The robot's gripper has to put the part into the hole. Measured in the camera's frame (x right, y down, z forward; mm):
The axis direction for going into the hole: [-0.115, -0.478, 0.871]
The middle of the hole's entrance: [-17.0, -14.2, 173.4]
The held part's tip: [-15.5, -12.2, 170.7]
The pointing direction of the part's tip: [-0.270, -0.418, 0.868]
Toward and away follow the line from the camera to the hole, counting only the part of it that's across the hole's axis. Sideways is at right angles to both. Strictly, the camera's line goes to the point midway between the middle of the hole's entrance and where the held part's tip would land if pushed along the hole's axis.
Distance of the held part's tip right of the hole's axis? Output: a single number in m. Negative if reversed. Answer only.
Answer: 0.001
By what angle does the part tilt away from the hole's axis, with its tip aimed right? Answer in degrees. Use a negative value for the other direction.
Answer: -9
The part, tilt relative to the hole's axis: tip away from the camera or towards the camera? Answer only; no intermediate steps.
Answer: away
